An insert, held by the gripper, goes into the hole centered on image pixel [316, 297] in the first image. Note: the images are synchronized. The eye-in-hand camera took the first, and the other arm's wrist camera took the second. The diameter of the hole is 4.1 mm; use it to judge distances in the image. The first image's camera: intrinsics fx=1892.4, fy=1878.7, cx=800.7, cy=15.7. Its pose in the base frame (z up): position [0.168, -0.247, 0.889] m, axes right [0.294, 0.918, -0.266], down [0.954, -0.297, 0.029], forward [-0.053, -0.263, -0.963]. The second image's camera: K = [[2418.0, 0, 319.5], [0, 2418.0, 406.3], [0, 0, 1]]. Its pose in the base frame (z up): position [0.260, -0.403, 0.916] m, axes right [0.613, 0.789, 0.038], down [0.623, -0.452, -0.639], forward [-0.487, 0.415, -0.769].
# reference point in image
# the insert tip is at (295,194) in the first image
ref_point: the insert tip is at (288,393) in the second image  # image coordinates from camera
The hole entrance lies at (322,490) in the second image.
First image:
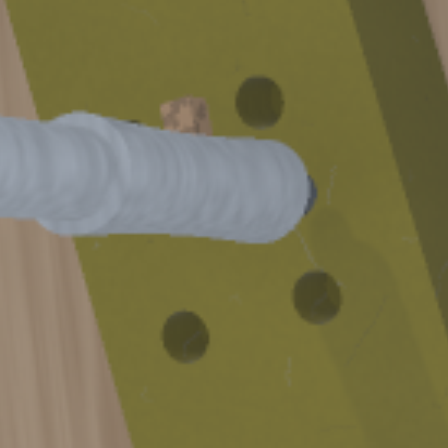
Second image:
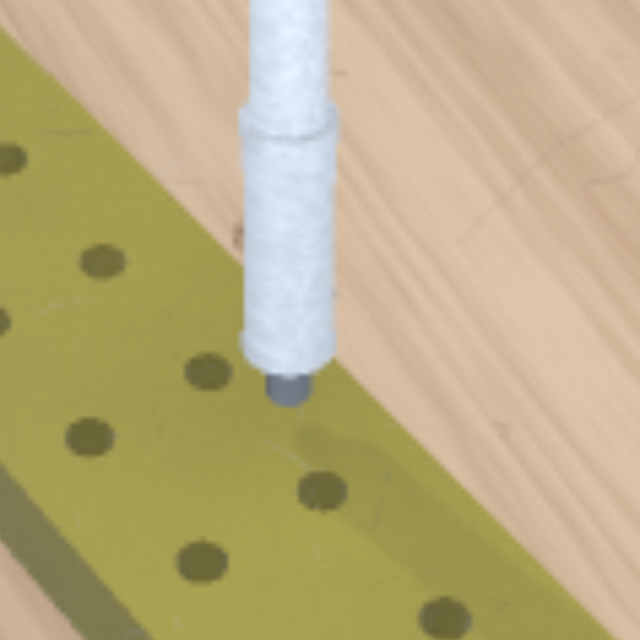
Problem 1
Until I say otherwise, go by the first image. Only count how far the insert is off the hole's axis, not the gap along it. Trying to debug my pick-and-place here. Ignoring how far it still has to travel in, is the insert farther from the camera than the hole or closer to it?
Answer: Closer
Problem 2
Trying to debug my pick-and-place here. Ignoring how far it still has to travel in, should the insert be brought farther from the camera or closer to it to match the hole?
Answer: Farther
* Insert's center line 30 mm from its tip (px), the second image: (289,81)
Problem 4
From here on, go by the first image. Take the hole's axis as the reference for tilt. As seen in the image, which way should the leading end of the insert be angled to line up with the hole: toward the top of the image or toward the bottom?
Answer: top
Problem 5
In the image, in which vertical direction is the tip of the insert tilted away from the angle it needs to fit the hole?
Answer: Down
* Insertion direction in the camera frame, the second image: [-0.04, 0.64, 0.77]
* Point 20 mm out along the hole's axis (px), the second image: (332,325)
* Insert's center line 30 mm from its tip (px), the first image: (44,170)
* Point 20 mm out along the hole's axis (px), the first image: (159,350)
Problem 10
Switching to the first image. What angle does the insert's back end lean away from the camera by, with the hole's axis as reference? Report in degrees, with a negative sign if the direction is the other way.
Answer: -4
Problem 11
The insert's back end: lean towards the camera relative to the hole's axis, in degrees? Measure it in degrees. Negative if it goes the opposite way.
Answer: 4
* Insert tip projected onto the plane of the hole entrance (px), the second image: (287,416)
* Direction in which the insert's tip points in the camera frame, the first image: [0.23, 0.14, 0.96]
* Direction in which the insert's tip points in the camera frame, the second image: [-0.01, 0.76, 0.65]
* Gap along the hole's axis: 2.9 mm
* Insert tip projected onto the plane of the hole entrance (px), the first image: (315,190)
